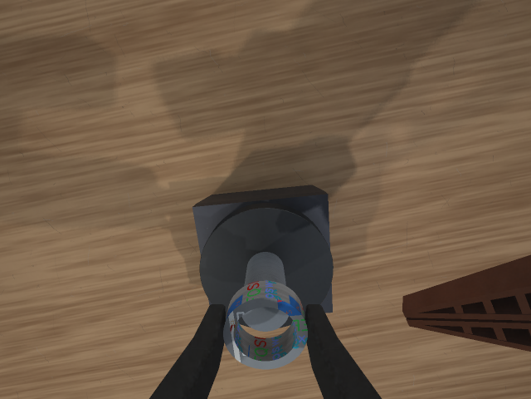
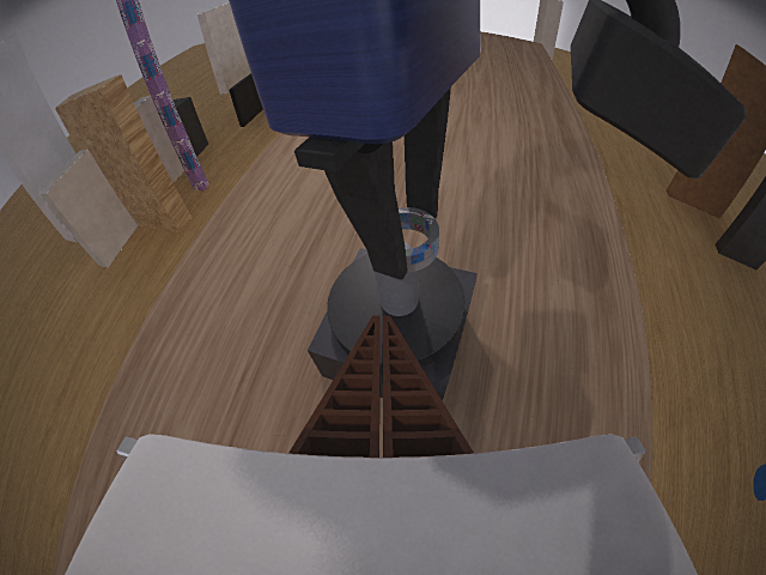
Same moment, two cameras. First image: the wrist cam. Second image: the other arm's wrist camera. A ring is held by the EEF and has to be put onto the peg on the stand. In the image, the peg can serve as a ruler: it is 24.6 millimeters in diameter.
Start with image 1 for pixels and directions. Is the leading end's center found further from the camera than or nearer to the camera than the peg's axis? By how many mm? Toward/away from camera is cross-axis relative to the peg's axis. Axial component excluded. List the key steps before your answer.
Image 1: leading end at (265, 314), peg at (265, 310)
Image 2: leading end at (405, 246), peg at (394, 257)
Let g be the gap along the axis, d the offset away from image 1's camera, and s the offset to the right in image 1
s ≈ 0.1 mm
In image 1 it looks 1.3 mm out along the axis: 0.62 g + 0.79 d = 1.3
In image 2 it looks 6.5 mm across the axis (right is positive): -0.86 d - 0.5 s = 6.5
Solving: g = 11.8 mm, d = -7.6 mm
So: 7.6 mm nearer
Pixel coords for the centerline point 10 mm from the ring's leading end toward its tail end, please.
(265, 331)
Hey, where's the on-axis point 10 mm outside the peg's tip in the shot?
(265, 325)
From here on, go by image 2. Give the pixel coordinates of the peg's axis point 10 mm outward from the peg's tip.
(392, 245)
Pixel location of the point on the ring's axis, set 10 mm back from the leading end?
(404, 233)
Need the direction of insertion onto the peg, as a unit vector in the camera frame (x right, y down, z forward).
[0.11, 0.57, 0.81]
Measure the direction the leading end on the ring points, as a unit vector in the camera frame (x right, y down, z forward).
[0.11, 0.57, 0.81]
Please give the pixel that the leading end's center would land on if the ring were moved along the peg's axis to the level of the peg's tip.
(407, 261)
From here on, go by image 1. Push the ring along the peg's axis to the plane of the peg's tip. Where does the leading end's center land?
(265, 297)
